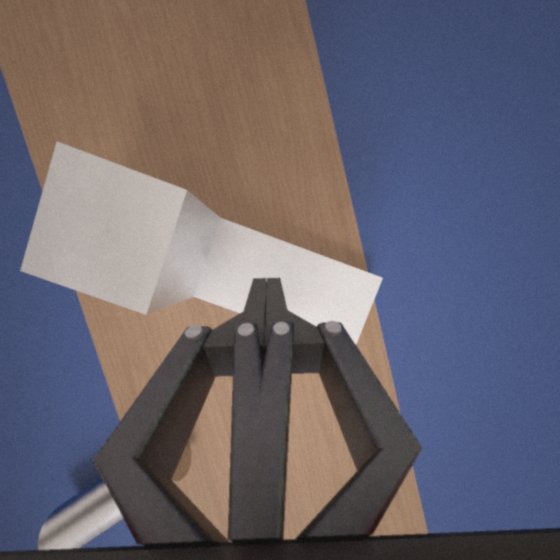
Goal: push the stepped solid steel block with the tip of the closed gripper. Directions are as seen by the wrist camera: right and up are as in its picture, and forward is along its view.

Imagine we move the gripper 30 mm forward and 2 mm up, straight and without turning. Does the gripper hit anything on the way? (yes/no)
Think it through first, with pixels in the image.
Path of the gripper's tip: (267, 292) to (270, 285)
Height above the table: 60 mm to 30 mm
Nothing is in the way.
Answer: no

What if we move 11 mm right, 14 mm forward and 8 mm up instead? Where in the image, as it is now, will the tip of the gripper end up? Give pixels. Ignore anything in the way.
(292, 276)

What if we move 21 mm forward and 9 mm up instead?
(270, 273)

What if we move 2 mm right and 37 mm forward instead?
(274, 288)

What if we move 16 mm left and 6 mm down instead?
(230, 306)

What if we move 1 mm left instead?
(264, 292)

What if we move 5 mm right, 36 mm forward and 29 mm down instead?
(279, 337)

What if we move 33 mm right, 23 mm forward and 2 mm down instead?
(330, 294)

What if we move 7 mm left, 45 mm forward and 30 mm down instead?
(260, 334)
